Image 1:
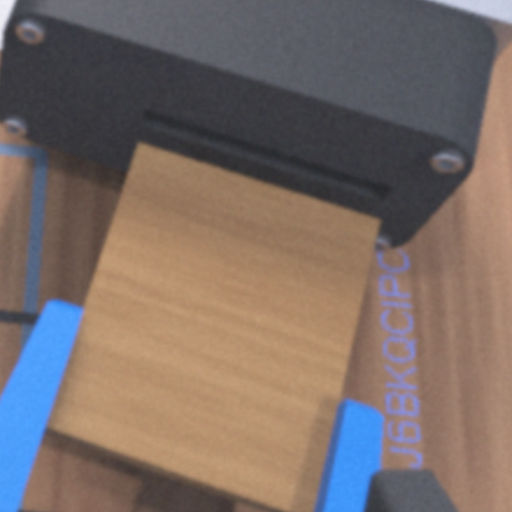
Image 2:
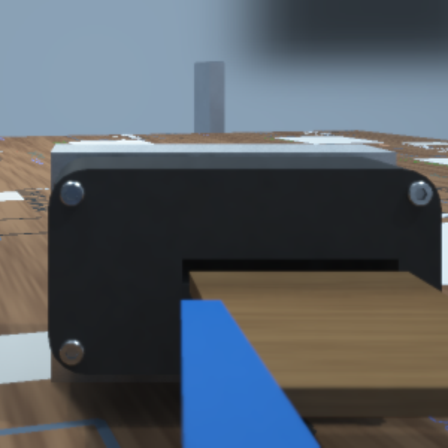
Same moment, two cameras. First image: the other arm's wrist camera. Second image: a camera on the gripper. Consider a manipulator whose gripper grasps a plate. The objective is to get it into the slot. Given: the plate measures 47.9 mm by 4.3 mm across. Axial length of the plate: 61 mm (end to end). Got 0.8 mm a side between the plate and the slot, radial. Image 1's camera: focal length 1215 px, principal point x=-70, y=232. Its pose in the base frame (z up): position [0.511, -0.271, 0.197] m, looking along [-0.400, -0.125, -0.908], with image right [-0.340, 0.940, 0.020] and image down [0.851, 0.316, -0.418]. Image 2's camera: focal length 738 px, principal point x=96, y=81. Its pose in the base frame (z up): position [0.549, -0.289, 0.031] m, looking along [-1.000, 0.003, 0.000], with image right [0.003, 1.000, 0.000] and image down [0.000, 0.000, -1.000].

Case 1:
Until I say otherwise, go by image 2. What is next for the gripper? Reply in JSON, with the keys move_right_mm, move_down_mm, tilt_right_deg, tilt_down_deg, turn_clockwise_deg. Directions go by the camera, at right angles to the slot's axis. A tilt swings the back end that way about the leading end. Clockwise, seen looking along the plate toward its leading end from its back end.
{"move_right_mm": 0.0, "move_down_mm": -0.3, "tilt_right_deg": 0, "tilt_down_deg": 0, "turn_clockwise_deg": 0}
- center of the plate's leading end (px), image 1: x=255, y=185
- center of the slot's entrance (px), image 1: x=263, y=155
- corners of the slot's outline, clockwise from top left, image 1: x=145, y=109, x=393, y=187, x=382, y=201, x=140, y=124
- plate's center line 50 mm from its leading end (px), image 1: x=189, y=419
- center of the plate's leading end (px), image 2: x=298, y=281
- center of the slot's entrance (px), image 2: x=290, y=272
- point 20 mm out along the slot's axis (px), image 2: x=316, y=297
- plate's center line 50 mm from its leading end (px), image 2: x=389, y=371
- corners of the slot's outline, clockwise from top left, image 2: x=182, y=259, x=398, y=259, x=398, y=284, x=182, y=284
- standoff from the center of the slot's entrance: 7 mm
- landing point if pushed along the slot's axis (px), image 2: x=290, y=273
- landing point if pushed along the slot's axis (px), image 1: x=263, y=156
